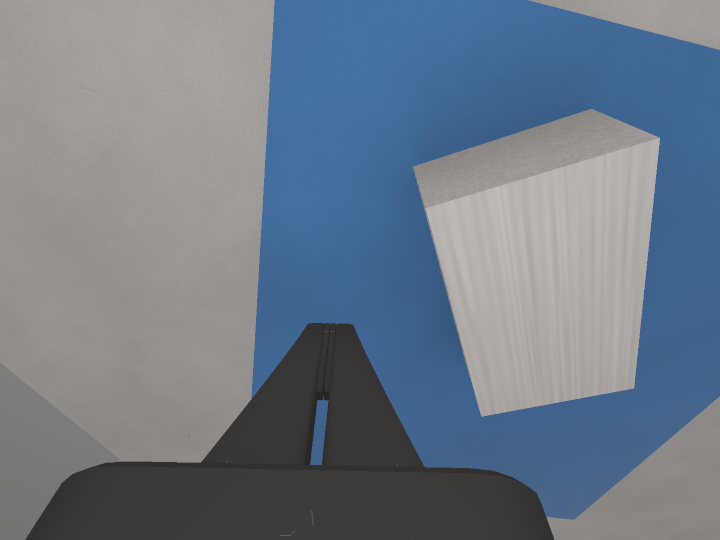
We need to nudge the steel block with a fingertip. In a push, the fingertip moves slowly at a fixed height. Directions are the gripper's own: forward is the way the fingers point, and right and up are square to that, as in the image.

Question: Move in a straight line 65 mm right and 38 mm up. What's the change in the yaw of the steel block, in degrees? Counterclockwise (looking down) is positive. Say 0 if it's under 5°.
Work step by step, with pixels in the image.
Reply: The push goes from (330, 327) to (546, 237).
In the image, it goes mostly right.
The center of mass is at (529, 283). Projected to the push's height, it's at (532, 289).
The push's line passes above the center of mass.
Pushing right, above the center of mass, turns it clockwise.
Answer: -39

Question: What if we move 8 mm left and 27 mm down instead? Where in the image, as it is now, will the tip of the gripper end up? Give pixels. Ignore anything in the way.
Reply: (313, 376)

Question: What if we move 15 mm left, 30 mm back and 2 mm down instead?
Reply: (270, 403)

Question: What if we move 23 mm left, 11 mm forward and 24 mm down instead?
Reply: (280, 351)
